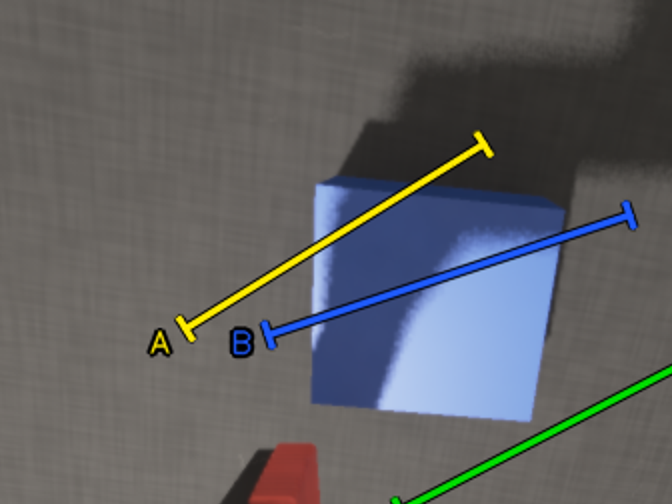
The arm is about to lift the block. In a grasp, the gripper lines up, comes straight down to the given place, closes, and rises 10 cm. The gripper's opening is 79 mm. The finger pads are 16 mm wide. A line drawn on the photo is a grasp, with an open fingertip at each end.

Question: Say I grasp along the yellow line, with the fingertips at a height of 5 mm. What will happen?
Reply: It slips out as the fingers close.
